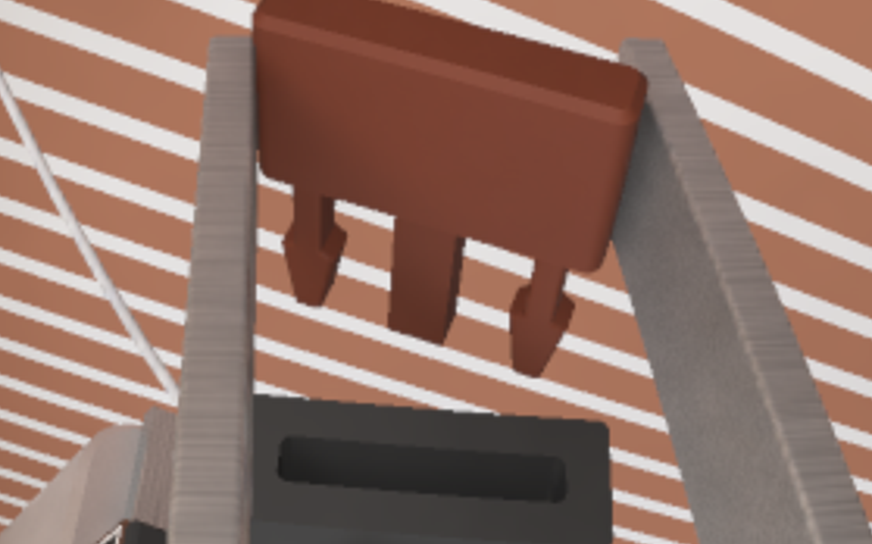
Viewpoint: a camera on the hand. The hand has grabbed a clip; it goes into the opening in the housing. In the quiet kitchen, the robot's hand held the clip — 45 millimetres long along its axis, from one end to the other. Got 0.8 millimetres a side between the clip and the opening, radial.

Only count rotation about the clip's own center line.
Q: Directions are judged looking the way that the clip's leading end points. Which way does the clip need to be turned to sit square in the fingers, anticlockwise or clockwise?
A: anticlockwise

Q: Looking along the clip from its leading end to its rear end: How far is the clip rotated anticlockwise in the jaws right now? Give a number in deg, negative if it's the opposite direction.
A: 24

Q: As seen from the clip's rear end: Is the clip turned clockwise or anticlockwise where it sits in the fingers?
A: clockwise
